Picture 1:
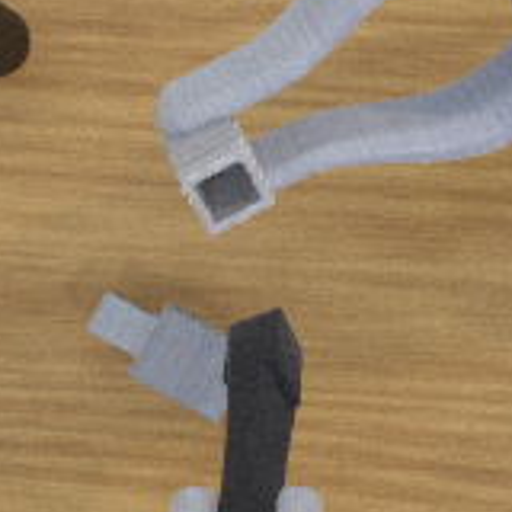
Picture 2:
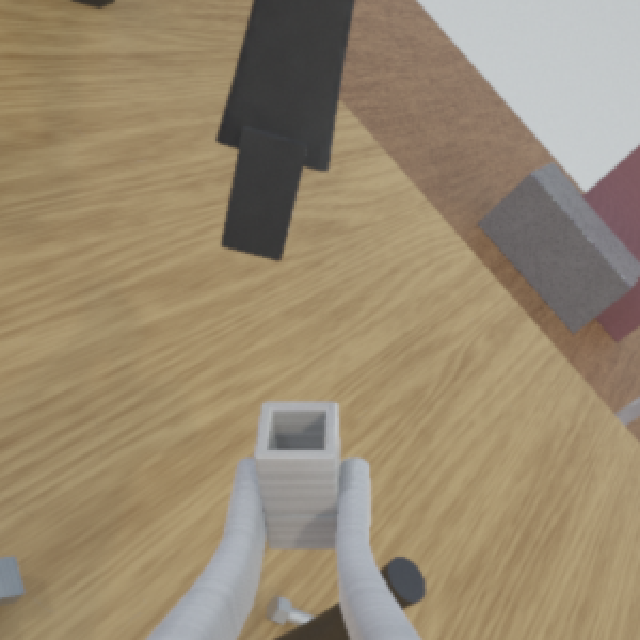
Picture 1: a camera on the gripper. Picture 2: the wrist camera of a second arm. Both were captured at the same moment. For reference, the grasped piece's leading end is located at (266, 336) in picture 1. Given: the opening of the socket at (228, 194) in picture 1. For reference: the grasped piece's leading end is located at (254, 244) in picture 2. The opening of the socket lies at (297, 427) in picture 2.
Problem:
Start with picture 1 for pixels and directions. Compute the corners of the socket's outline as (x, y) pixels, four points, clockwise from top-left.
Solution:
(193, 187), (241, 161), (263, 201), (216, 225)
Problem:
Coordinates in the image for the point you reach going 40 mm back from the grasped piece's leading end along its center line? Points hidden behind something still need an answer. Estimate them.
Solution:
(251, 500)
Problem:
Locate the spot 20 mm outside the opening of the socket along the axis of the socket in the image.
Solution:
(258, 263)
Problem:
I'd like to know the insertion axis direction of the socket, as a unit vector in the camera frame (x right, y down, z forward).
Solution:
[-0.32, -0.64, 0.70]
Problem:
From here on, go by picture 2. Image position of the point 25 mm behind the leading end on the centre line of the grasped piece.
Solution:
(294, 52)
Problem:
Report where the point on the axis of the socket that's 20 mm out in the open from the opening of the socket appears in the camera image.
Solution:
(287, 327)
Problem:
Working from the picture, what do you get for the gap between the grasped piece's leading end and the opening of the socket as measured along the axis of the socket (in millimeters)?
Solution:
31.4 mm
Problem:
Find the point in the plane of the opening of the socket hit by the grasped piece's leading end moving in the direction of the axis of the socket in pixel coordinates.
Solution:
(275, 411)
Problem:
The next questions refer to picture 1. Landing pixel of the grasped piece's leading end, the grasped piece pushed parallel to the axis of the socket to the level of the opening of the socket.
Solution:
(219, 220)
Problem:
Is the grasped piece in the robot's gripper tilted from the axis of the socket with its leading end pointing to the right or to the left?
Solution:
Right
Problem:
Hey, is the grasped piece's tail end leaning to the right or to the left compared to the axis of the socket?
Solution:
Left
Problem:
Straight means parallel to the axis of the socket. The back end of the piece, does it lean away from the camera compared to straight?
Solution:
No
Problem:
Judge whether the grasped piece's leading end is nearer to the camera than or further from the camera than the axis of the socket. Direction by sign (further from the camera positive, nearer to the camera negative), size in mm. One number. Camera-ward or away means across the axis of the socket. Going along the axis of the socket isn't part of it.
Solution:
4.2
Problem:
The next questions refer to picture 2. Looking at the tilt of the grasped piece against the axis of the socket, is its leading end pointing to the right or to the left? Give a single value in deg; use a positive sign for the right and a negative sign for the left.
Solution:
-17
